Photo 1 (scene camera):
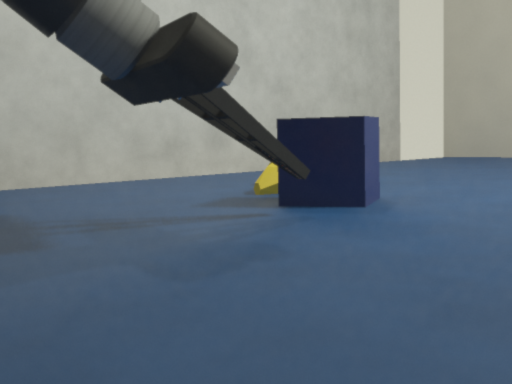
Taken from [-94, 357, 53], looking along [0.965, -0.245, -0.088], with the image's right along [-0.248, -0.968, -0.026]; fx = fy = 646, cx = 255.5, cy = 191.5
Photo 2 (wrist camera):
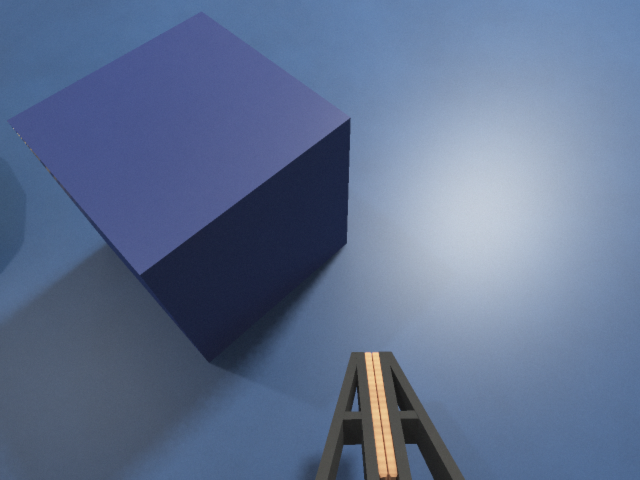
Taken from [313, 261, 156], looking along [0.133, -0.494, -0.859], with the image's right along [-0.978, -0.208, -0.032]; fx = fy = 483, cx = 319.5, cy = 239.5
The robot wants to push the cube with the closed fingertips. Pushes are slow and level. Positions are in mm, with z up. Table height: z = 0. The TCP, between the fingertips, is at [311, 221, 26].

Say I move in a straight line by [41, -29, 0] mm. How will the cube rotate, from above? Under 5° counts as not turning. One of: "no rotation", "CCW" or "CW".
no rotation

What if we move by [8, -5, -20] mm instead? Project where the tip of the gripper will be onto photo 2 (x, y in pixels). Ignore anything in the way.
[346, 359]
